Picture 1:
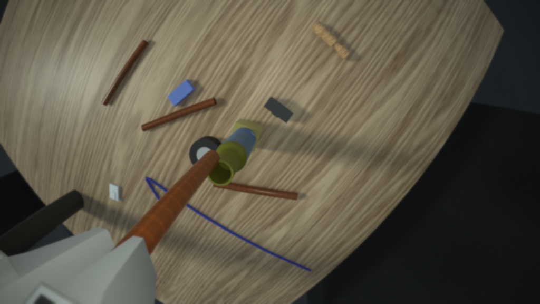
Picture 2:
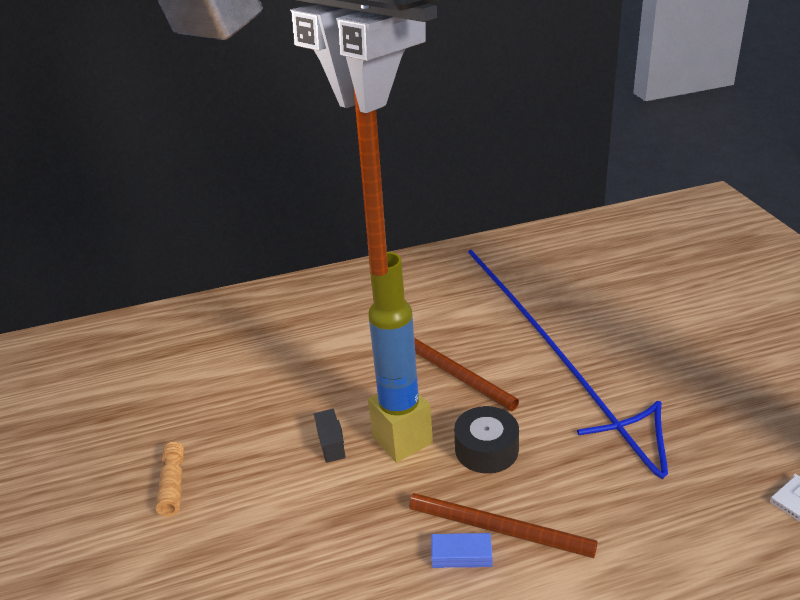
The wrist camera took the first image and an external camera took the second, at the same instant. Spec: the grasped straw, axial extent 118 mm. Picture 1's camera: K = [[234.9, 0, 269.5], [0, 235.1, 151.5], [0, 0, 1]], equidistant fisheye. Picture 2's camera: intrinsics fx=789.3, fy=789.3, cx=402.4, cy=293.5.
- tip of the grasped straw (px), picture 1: (212, 157)
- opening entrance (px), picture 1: (219, 173)
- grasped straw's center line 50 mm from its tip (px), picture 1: (185, 188)
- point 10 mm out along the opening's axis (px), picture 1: (215, 178)
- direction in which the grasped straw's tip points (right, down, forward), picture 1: [0.04, -0.28, 0.96]
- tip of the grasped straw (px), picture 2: (379, 271)
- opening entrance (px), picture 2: (385, 260)
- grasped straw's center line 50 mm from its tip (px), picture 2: (372, 195)
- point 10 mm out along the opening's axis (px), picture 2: (383, 246)
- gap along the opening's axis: 0.3 mm
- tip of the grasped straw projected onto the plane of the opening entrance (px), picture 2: (379, 271)
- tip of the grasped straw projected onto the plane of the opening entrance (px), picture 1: (212, 157)
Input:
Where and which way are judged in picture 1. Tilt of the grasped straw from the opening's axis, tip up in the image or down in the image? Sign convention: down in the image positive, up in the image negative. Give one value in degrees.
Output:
-1.3
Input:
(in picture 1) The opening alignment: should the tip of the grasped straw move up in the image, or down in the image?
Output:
down
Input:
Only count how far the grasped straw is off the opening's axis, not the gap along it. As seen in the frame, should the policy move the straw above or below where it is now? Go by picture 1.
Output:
Below
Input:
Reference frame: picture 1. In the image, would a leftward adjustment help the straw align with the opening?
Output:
No
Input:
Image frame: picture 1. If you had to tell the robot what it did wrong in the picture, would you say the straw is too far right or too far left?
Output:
I'd say it's too far left.
